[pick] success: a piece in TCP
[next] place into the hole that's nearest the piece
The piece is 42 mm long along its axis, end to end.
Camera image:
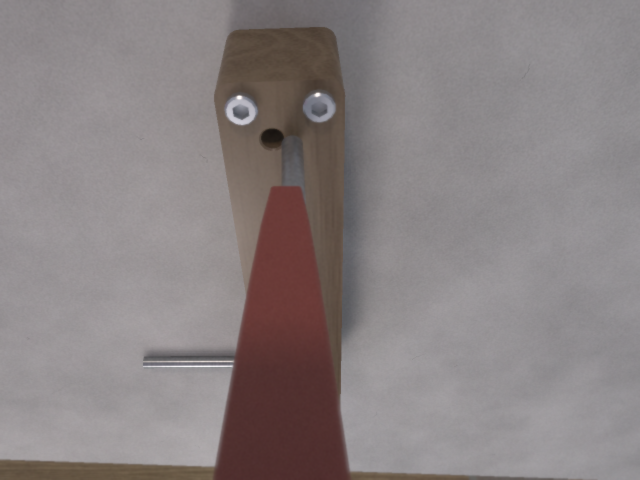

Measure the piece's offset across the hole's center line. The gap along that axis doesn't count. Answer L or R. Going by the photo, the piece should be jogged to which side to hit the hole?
L

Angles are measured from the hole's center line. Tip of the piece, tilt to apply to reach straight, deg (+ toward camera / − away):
-4°

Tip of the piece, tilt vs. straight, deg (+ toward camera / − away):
4°
